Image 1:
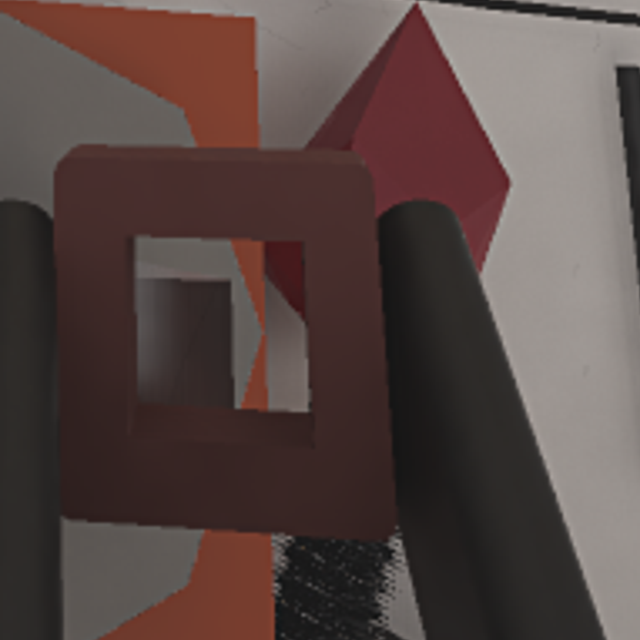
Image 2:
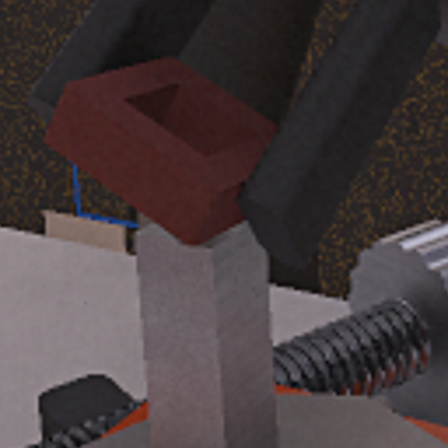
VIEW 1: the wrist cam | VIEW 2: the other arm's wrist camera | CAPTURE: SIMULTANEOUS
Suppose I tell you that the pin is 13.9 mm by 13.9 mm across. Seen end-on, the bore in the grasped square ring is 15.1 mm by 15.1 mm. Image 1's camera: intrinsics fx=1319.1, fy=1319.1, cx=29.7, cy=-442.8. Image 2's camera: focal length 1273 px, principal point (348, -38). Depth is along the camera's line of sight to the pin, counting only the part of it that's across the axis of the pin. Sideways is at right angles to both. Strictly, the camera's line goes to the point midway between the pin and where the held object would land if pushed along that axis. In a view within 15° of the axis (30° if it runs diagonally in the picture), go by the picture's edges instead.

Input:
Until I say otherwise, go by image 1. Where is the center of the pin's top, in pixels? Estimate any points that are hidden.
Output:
(166, 361)

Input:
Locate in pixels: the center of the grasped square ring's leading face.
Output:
(219, 312)

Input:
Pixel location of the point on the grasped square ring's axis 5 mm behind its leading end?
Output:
(218, 326)

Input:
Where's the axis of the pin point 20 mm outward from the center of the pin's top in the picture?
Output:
(260, 395)

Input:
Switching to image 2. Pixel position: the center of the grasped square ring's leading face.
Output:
(168, 171)

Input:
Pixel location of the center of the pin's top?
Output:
(200, 223)

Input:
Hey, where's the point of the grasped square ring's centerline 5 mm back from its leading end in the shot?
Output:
(181, 142)

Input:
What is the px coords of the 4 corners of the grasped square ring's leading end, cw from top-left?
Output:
(38, 140), (149, 105), (287, 199), (191, 250)

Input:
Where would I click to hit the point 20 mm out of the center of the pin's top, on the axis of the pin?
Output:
(190, 94)

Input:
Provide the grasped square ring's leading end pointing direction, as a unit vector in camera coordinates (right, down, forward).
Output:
[-0.41, 0.87, 0.26]

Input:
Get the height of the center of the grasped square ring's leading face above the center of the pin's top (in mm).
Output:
9.8 mm

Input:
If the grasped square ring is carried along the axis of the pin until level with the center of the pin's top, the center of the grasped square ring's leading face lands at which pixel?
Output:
(173, 234)

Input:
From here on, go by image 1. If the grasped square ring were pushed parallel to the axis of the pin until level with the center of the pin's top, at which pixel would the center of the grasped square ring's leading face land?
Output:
(177, 301)

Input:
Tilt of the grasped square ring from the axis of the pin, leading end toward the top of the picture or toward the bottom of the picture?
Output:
Up

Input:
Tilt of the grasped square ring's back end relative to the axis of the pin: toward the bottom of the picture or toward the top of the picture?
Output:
Down

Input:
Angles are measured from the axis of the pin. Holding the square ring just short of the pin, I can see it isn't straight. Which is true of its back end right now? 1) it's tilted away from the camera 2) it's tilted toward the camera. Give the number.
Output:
2

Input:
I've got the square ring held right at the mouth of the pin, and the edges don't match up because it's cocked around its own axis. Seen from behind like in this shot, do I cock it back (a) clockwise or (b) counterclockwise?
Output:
a
